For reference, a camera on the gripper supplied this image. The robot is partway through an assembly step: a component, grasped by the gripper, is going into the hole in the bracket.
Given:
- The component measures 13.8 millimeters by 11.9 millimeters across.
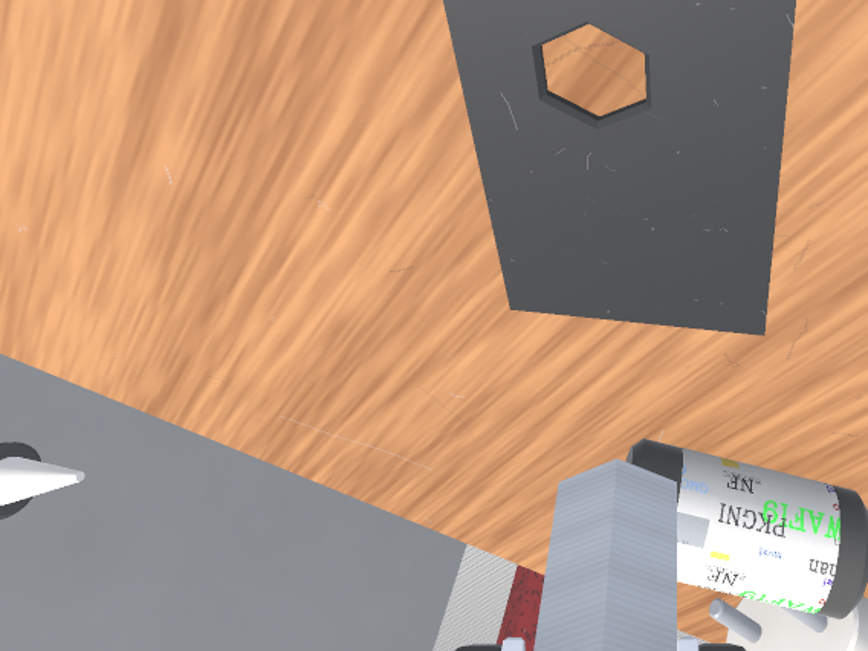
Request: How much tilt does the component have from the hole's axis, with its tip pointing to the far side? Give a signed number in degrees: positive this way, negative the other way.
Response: 13
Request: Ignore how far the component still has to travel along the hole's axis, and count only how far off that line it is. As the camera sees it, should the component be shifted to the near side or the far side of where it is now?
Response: the near side
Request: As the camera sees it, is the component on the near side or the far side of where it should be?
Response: the far side
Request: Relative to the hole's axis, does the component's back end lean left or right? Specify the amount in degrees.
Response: Right, 5 degrees
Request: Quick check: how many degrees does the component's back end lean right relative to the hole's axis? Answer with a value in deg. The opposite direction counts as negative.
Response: 5
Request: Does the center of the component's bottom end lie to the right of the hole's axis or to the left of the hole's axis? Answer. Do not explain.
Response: Right
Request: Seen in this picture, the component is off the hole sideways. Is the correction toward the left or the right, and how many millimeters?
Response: Toward the left, 14.5 mm
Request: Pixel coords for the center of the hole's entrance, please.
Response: (592, 78)
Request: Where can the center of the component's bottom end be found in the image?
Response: (618, 504)
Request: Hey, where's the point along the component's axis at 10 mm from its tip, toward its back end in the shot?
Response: (611, 601)
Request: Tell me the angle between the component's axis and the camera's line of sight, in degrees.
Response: 54 degrees
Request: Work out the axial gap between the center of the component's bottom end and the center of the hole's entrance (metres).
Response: 0.0366 m
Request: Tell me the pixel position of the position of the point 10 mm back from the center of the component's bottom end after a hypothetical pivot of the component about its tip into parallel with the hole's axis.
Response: (598, 611)
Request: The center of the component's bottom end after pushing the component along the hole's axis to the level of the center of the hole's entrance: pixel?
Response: (668, 239)
